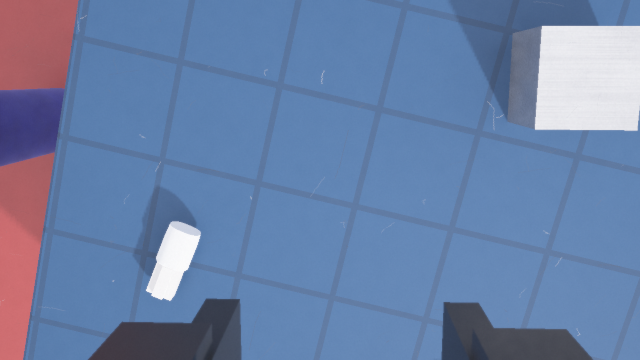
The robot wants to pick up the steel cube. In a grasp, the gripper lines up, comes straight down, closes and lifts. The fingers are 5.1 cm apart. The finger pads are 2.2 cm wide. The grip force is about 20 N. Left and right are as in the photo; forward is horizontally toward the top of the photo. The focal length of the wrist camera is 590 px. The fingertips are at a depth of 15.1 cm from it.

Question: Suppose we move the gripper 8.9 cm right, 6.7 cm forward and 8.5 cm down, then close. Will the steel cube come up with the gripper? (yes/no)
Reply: yes
